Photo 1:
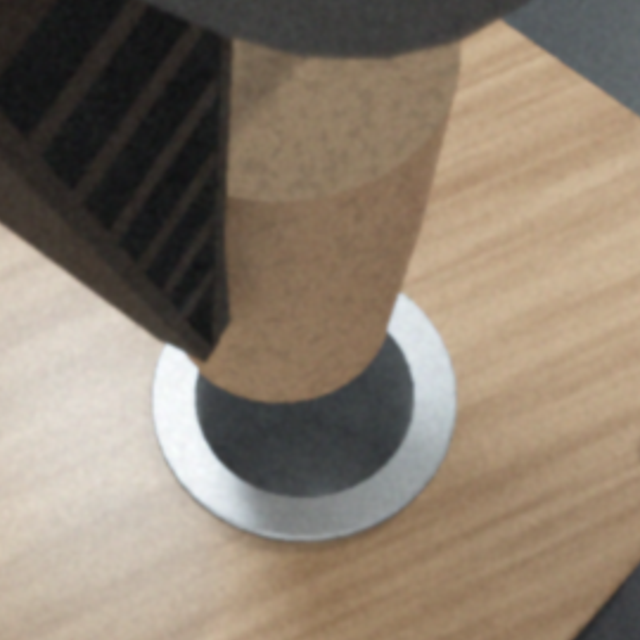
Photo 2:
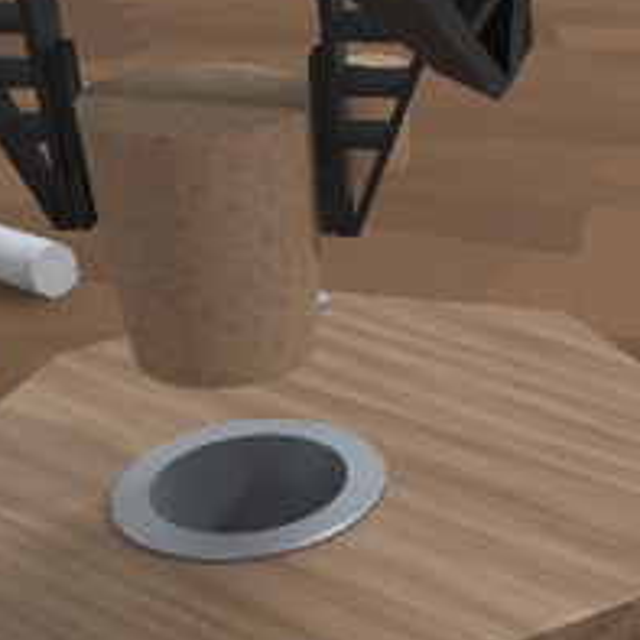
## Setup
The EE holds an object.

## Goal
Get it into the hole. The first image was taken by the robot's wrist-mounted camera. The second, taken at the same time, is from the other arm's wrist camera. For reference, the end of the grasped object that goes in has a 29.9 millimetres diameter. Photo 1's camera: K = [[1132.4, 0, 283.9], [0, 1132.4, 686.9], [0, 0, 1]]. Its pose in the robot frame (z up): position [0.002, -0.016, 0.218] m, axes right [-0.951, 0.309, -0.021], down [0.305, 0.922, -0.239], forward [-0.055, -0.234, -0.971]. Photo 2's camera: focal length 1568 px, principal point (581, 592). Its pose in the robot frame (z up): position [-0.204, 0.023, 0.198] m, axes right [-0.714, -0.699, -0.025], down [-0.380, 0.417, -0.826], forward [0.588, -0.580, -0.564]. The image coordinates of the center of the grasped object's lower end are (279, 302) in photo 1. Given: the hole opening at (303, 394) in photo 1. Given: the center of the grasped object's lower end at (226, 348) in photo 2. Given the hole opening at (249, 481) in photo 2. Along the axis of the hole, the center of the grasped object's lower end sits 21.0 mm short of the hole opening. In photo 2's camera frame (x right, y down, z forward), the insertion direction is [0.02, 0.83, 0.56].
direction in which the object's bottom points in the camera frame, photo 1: [0.00, 0.28, 0.96]
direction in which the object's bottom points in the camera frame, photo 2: [-0.02, 0.83, 0.56]
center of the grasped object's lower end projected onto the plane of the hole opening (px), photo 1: (283, 391)

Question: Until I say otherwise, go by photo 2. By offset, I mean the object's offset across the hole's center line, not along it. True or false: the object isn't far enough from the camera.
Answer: False

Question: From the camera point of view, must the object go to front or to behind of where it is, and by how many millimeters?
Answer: To front, 2.8 mm

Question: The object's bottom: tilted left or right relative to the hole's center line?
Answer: left

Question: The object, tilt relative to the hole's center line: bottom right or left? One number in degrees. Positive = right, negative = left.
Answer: -3
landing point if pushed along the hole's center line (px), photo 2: (247, 472)
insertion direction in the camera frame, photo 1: [0.02, 0.24, 0.97]
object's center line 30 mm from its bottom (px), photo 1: (278, 106)
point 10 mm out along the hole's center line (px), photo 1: (303, 356)
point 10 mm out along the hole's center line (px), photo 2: (239, 423)

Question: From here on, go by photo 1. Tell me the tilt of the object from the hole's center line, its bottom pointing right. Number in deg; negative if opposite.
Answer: -1
